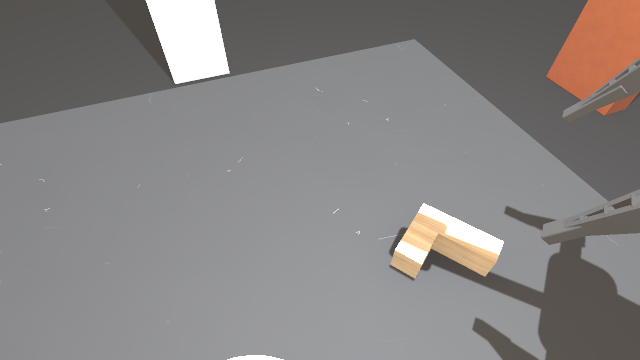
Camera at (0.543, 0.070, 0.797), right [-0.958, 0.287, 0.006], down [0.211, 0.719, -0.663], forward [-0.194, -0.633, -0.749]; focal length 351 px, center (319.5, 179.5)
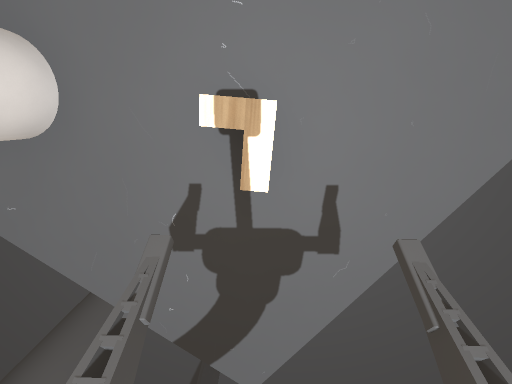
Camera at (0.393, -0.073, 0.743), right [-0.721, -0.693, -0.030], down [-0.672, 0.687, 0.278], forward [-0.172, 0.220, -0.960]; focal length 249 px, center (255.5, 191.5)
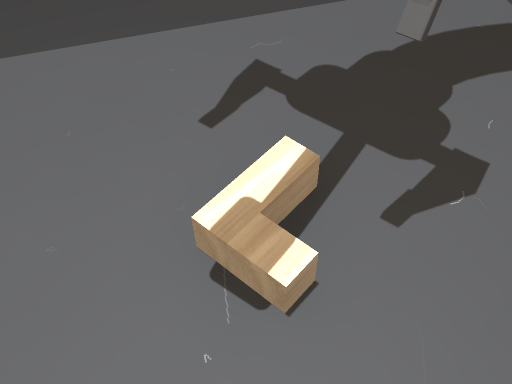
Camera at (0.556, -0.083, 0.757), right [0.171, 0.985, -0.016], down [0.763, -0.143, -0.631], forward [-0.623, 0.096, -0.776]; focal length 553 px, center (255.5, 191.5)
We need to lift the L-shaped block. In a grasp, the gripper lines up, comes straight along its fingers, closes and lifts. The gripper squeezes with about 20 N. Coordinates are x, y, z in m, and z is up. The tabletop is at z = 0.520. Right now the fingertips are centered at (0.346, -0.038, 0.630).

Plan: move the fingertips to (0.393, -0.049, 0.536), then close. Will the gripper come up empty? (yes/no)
no

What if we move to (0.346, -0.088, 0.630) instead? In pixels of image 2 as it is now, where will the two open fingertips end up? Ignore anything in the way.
(240, 168) and (485, 170)

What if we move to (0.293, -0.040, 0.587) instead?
(254, 256) and (413, 259)

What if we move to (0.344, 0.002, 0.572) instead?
(169, 238) and (314, 241)

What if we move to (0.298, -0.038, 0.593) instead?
(246, 258) and (410, 261)

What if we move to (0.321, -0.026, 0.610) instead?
(204, 262) and (387, 265)

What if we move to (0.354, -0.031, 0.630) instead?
(151, 237) and (371, 241)

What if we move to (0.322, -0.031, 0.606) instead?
(209, 252) and (389, 256)

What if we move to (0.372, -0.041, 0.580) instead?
(171, 176) and (335, 178)
